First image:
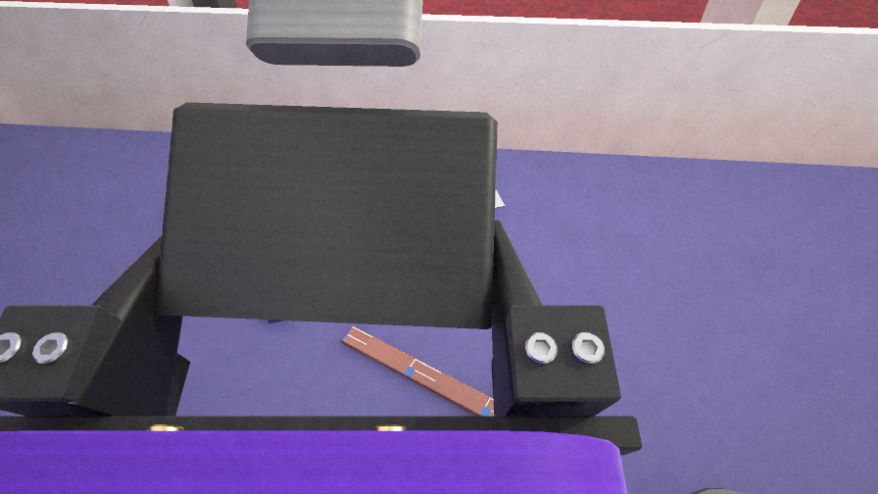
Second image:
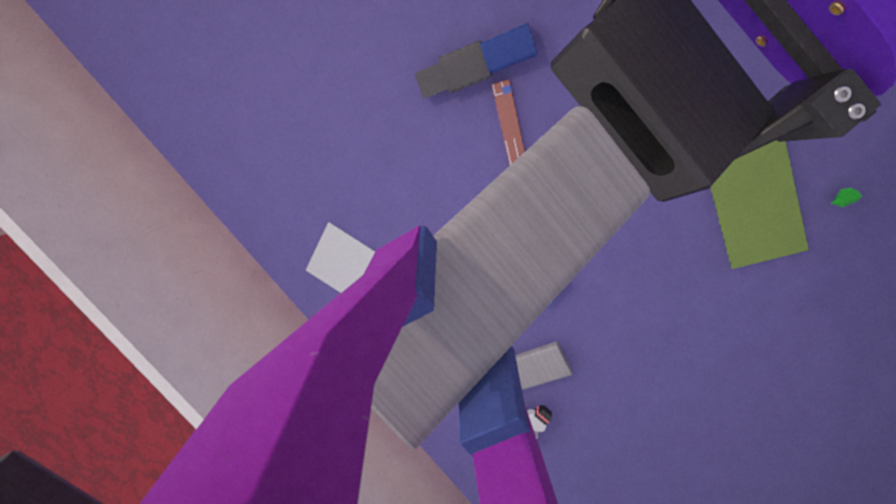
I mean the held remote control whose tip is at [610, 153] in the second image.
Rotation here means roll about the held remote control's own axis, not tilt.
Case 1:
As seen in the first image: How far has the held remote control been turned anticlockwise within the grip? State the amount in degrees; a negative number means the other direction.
-17.2
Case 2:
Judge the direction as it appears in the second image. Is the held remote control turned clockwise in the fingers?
no
